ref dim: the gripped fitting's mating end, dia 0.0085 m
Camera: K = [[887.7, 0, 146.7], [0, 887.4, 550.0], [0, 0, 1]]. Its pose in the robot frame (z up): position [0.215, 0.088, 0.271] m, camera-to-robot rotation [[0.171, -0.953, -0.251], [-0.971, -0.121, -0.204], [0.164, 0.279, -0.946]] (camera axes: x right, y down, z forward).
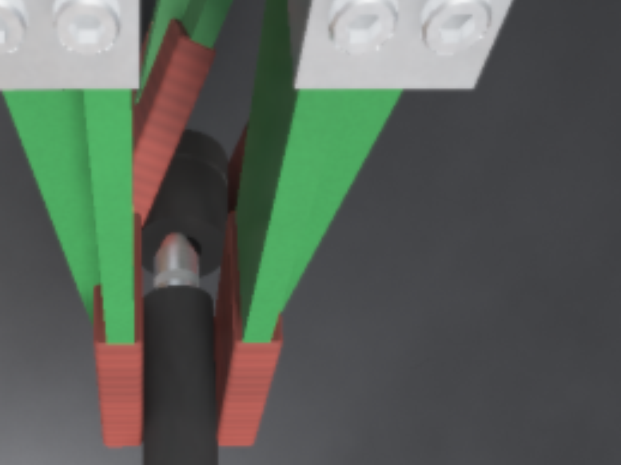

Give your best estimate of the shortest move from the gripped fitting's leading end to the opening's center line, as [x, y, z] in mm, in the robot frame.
[-5.6, -3.4, -7.4]

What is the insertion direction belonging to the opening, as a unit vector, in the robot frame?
[0.80, 0.00, -0.60]

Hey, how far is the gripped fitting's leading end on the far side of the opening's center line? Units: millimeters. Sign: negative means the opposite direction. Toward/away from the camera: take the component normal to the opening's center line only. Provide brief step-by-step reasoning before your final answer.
Leading end at [175, 239], opening at [180, 249]
Gap along the axis ≈ 5.8 mm
Pushed straight in, it lands at [176, 215]
Its miss has a component of 34.2 px towards the camera
Scale that way ≈ 3.47 px/mm
Offset = 34.2 / 3.47 = 9.9 mm
Final answer: -9.9

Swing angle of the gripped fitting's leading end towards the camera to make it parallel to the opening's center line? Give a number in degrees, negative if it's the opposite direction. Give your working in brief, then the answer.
If it were straight, the gripped fitting would be seen about 49° from end-on
It's seen about 57° from end-on
Its back end leans 57 - 49 = 8° away from the camera, so its leading end points towards the camera
Final answer: -8

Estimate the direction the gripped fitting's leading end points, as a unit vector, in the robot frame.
[0.87, 0.08, -0.49]
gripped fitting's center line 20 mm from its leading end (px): [177, 333]
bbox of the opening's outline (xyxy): [159, 235, 201, 264]
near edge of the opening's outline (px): [181, 235]
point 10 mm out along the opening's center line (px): [179, 289]
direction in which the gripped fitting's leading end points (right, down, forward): [-0.01, -0.97, 0.23]
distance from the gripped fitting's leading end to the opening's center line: 9.9 mm
